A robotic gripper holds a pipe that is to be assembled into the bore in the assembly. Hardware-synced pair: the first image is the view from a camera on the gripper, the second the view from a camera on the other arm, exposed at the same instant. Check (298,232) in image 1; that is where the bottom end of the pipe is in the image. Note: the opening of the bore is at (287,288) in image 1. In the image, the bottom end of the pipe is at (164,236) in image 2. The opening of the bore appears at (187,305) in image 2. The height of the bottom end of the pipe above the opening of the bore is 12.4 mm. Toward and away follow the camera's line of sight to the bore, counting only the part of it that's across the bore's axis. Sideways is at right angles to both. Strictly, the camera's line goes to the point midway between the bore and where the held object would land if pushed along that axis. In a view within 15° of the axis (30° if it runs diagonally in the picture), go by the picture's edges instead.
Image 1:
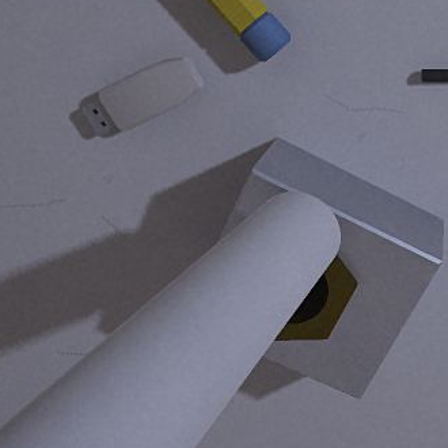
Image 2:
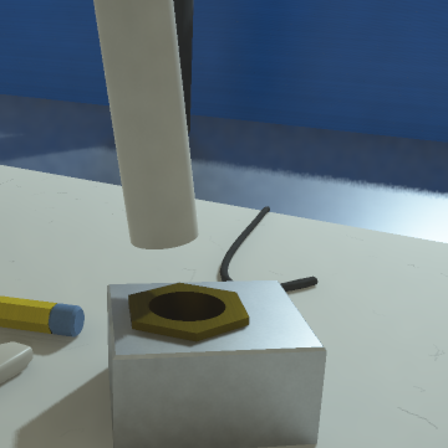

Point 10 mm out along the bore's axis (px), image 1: (278,309)
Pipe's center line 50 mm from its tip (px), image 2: (140,52)
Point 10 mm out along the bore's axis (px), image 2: (188,269)
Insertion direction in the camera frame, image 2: [-0.04, 0.93, 0.36]
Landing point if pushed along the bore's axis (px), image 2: (164,277)
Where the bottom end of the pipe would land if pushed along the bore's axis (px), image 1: (308,211)
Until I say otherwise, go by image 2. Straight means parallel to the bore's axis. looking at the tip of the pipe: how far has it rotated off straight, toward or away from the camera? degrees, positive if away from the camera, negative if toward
+3°
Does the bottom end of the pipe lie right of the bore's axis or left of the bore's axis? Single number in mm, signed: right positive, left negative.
-6.5
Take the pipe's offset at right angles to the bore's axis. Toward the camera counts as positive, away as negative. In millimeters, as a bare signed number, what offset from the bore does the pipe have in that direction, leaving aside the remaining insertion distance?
-20.7
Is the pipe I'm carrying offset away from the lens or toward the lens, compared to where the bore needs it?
It's offset away from the lens.
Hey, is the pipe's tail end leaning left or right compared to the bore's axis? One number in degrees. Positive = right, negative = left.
-8
